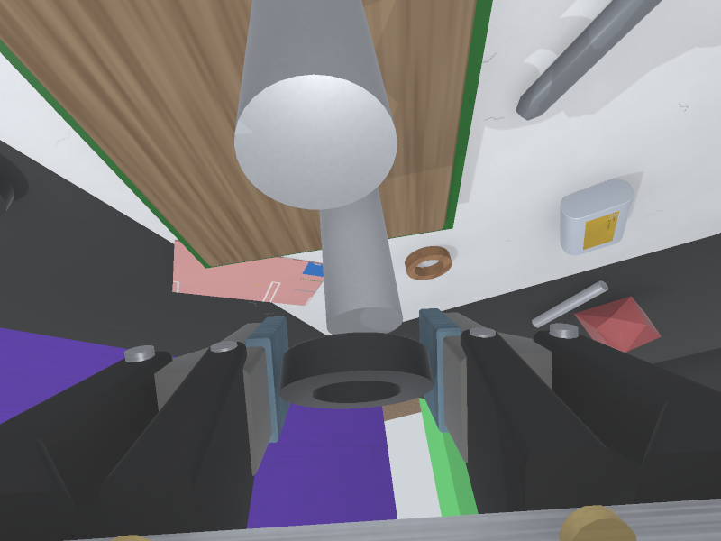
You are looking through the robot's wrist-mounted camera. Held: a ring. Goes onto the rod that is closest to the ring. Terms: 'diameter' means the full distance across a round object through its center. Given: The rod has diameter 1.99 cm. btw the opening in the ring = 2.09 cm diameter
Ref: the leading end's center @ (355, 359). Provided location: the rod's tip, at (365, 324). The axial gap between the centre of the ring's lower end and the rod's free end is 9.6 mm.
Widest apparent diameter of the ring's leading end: 146 px
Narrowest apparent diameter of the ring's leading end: 47 px
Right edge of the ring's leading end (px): (427, 354)
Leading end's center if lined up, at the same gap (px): (369, 360)
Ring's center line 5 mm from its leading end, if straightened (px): (357, 380)
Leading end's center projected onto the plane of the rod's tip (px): (351, 323)

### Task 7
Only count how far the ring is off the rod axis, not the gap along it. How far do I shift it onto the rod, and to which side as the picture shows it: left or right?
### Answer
3.5 mm to the right

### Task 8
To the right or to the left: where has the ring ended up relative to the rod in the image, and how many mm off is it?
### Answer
To the left, 3.5 mm

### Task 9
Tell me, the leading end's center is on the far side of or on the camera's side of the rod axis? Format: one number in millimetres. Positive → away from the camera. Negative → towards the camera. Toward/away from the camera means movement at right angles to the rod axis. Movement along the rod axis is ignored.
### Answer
-1.9

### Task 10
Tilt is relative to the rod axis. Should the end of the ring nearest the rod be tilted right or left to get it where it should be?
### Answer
left

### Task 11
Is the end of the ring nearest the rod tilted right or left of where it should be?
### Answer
right
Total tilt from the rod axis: 3°
